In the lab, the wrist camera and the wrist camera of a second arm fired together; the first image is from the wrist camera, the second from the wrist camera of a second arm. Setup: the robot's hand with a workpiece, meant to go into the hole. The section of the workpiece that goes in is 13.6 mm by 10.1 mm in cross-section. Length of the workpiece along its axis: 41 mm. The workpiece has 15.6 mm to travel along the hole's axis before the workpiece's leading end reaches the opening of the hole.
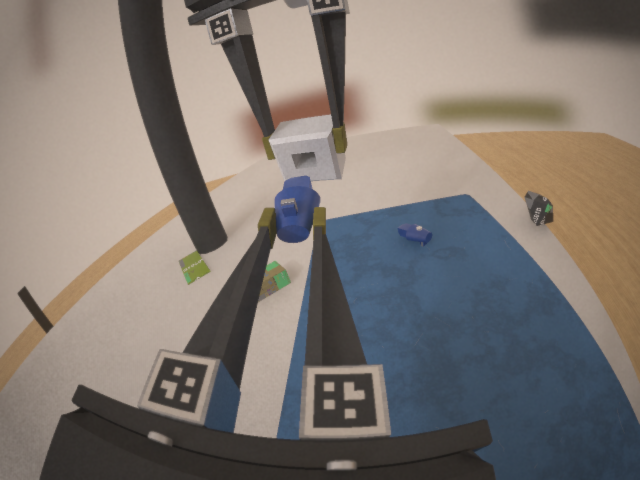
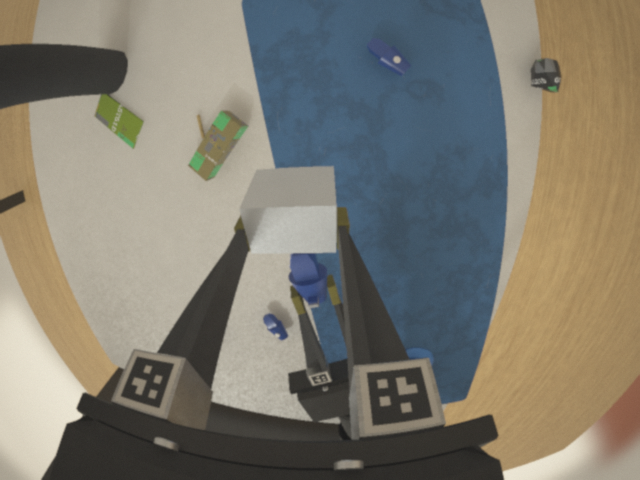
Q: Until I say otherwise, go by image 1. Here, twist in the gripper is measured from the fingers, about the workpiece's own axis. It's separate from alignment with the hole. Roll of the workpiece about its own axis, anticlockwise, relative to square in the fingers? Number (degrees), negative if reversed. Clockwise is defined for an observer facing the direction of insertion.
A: 9
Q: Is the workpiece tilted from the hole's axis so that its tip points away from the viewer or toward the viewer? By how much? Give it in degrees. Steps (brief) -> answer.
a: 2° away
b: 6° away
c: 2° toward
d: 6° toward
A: If it were straight, the workpiece would be seen about 40° from end-on
It's seen about 34° from end-on
Its tail end leans 40 - 34 = 6° toward the viewer, so its tip points away from the viewer
Answer: b
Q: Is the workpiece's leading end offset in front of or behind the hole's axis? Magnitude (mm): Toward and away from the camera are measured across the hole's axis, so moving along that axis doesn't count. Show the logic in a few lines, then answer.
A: Image 1: tip at (299, 181), hole at (304, 160)
Image 2: tip at (299, 251), hole at (296, 233)
Let g be the gap along the axis, d the offset away from image 1's camera, and s the offset to the right in image 1
s ≈ 1.7 mm
In image 1 it looks 11.5 mm out along the axis: 0.59 g + 0.81 d - 0.01 s = 11.5
In image 2 it looks 9.7 mm out along the axis: 0.76 g - 0.6 d - 0.26 s = 9.7
Solving: g = 15.6 mm, d = 2.9 mm
Answer: Behind, 2.9 mm
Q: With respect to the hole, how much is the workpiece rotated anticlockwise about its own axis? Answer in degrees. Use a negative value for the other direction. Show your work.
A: Across its tip, its midline runs from (292, 182) to (307, 180)
Matched to the hole, that would run from (292, 182) to (307, 179)
So it's rolled about 2° clockwise
Answer: -2
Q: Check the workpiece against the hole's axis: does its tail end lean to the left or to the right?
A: Right
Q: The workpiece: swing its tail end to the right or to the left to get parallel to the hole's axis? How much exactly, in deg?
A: Left, 7°
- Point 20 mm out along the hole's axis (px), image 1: (296, 181)
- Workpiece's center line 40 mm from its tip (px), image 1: (293, 232)
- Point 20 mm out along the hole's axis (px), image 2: (300, 261)
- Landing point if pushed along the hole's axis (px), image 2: (296, 229)
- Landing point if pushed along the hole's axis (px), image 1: (305, 165)
